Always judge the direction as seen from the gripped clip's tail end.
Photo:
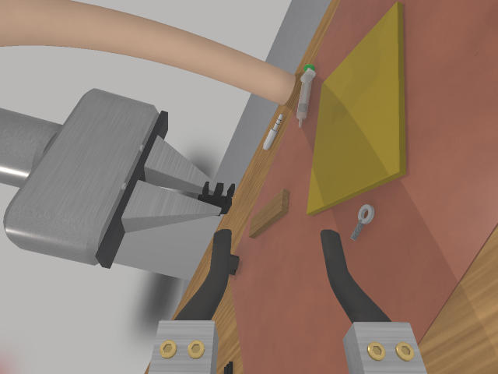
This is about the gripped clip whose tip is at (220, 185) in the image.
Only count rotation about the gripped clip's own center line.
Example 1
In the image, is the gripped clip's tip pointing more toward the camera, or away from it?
Toward

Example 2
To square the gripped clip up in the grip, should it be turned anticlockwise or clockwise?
Anticlockwise
